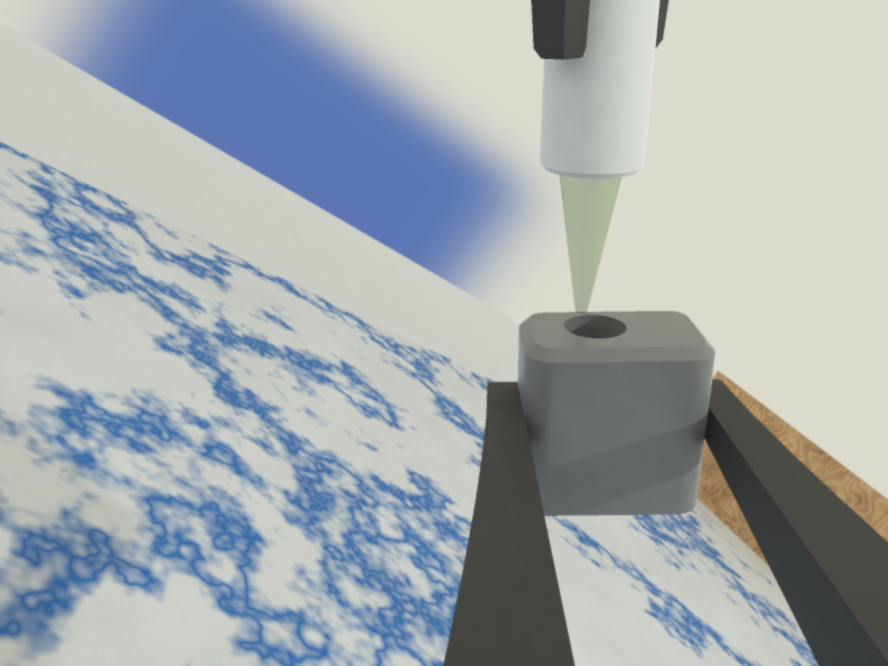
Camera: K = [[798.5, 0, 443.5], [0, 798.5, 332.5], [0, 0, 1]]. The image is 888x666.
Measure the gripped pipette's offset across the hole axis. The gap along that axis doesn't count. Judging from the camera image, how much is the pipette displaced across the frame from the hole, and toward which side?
2.8 mm toward the left
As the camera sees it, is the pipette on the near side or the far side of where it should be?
the far side
